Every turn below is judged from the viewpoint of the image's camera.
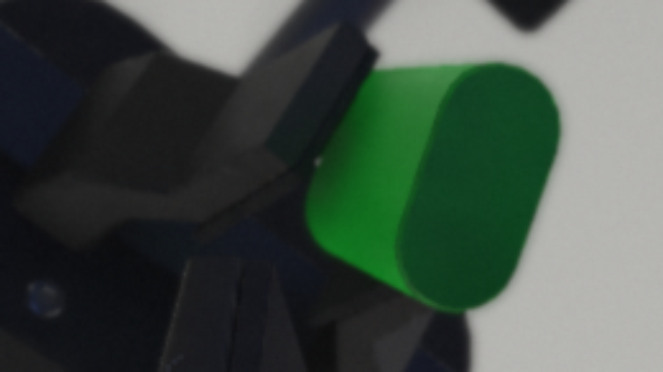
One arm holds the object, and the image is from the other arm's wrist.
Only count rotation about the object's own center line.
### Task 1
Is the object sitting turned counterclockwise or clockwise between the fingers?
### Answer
counterclockwise
